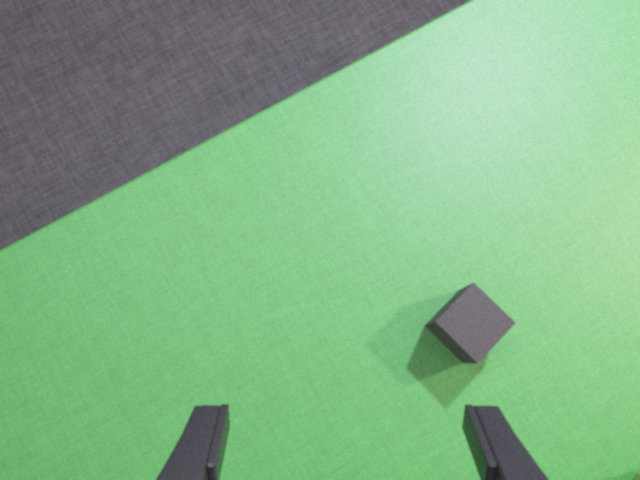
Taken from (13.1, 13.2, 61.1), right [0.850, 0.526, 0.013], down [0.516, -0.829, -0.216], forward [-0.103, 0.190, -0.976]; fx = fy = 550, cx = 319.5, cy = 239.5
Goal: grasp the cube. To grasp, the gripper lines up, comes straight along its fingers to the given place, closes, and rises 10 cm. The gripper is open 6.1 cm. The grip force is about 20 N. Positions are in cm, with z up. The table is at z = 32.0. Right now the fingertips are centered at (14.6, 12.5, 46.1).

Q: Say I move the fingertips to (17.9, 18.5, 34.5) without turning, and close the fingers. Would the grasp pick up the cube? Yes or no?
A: Yes
